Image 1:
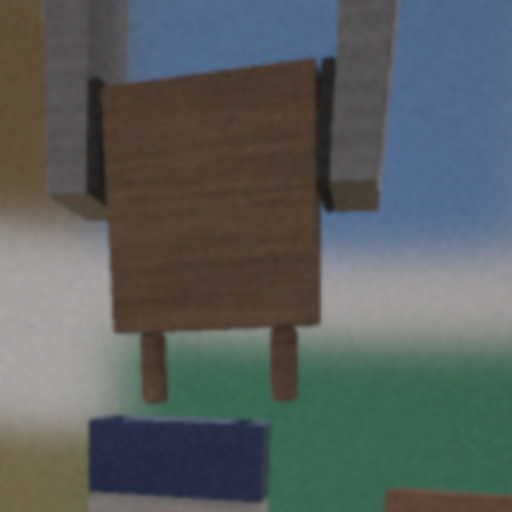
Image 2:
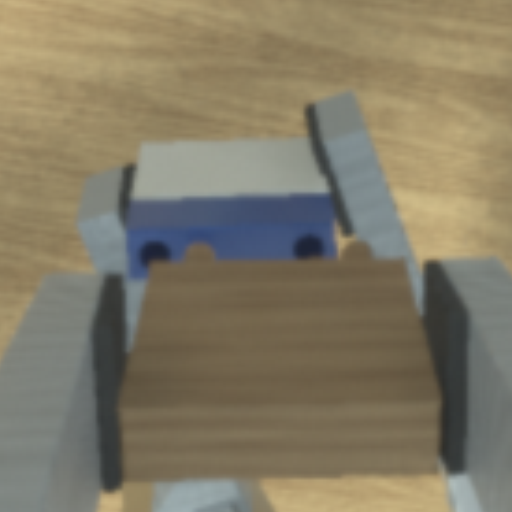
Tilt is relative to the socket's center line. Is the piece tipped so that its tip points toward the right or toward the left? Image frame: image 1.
Its tip points toward the right.
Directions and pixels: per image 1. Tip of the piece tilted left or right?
Right
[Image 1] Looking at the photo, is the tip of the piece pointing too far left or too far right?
It's pointing too far right.
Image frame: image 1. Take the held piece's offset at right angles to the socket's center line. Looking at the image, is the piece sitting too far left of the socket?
No
